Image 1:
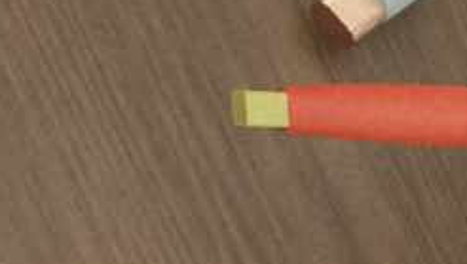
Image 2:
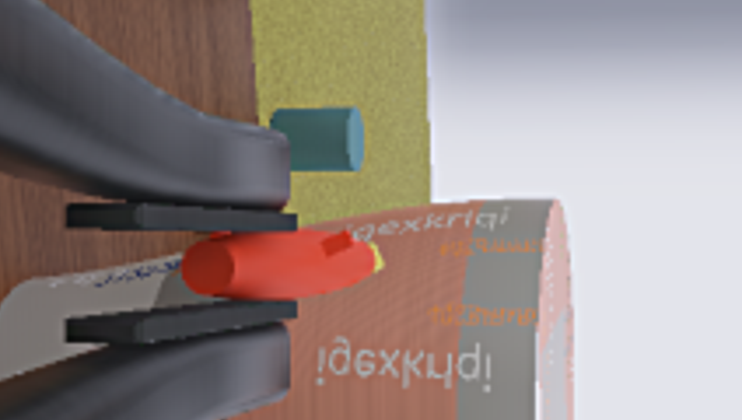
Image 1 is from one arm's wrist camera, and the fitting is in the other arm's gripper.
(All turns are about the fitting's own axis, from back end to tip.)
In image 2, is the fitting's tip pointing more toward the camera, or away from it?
away
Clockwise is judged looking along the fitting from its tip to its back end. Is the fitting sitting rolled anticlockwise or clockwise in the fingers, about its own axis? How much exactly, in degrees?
24° clockwise
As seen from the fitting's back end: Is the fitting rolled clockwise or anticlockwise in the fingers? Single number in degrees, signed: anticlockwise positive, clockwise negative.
24
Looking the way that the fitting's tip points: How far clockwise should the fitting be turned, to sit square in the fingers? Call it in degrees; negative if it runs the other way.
24
